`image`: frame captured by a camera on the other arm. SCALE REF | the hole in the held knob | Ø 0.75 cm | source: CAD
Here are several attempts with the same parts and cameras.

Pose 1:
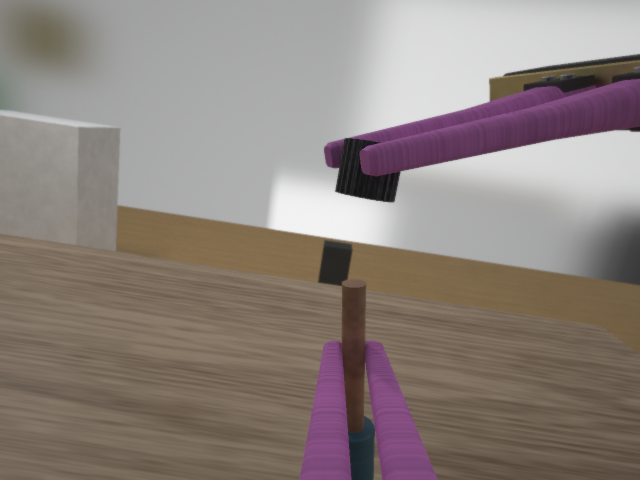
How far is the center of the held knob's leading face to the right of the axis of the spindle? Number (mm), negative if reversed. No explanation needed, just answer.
2.7
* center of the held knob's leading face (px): [364, 196]
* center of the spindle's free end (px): [354, 283]
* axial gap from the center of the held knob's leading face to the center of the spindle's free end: 26.2 mm

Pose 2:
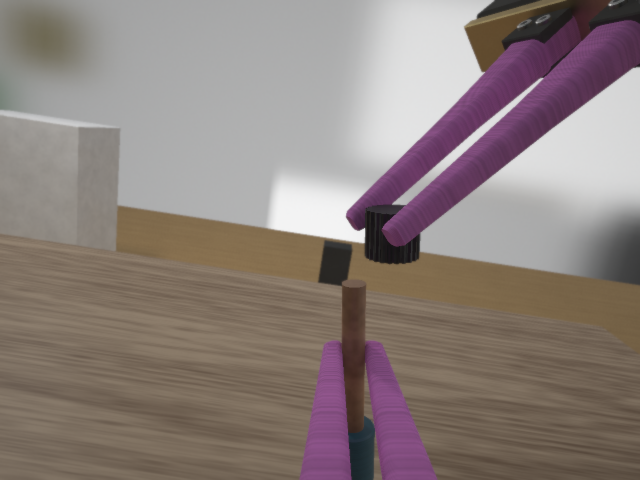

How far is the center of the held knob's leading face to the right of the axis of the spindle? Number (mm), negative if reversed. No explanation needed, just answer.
11.0
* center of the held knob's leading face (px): [391, 256]
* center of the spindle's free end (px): [354, 283]
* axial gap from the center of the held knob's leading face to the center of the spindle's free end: 6.7 mm

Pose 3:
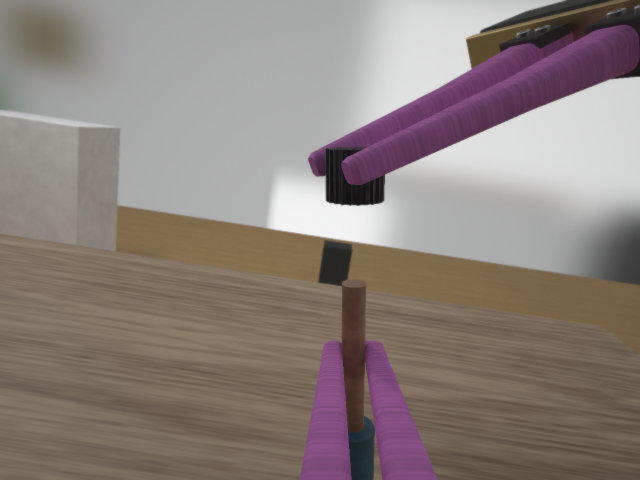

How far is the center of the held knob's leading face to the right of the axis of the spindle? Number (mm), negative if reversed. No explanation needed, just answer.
0.0
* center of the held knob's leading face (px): [354, 200]
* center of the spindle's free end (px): [354, 283]
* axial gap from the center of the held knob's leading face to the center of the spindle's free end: 24.6 mm

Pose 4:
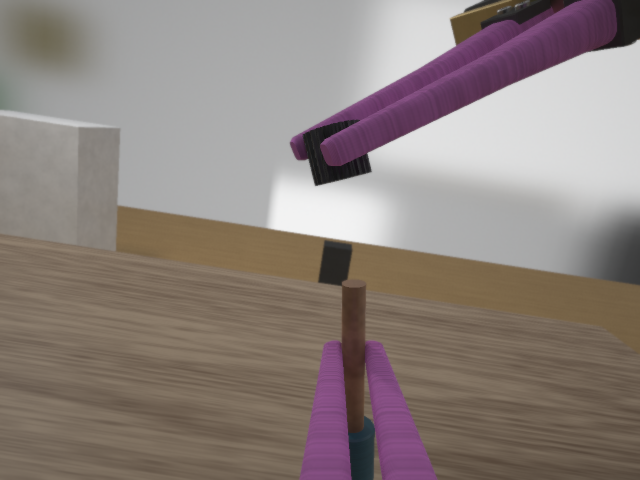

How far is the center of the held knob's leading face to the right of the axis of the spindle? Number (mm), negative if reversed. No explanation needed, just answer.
-3.3
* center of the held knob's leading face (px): [343, 179]
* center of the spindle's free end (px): [354, 283]
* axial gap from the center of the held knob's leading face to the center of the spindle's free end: 30.5 mm

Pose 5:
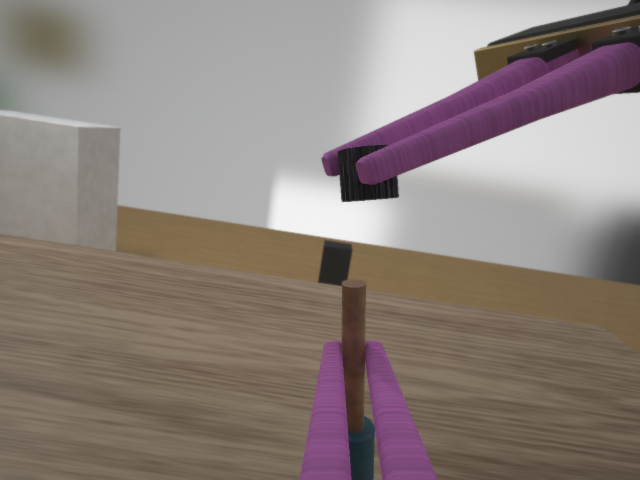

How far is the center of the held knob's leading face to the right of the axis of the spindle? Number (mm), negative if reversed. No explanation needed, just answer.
4.3
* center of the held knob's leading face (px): [370, 199]
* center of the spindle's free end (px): [354, 283]
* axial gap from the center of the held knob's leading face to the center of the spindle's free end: 24.4 mm

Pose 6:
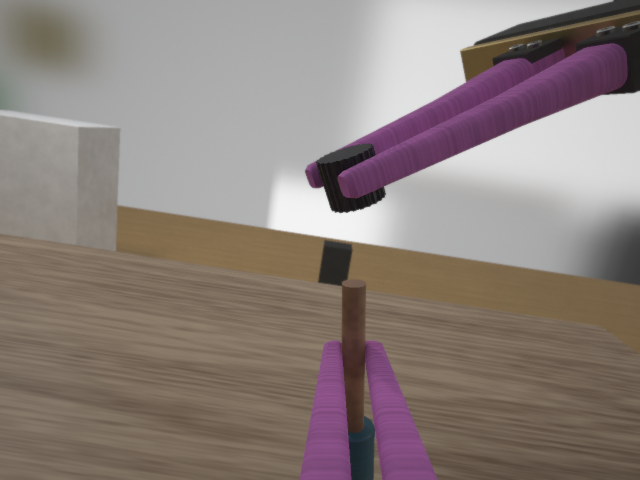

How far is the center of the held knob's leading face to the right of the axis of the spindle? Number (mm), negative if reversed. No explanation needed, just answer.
0.9
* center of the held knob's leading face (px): [358, 201]
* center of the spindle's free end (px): [354, 283]
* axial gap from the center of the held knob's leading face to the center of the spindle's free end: 23.9 mm

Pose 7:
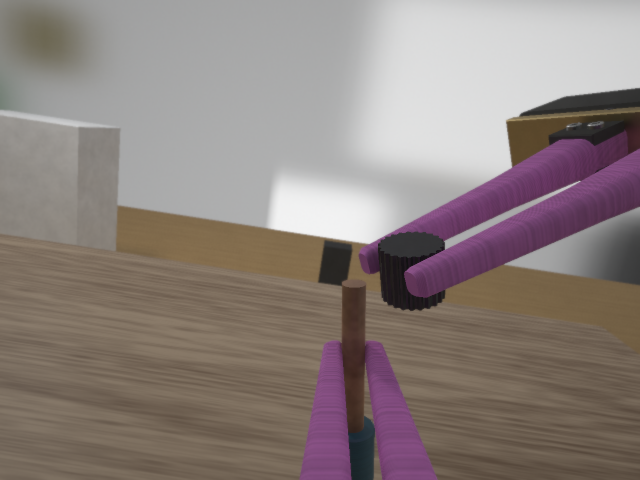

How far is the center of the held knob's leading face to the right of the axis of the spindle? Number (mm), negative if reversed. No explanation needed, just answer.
16.3
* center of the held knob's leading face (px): [413, 294]
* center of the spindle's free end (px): [354, 283]
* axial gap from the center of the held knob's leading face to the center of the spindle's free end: 2.2 mm
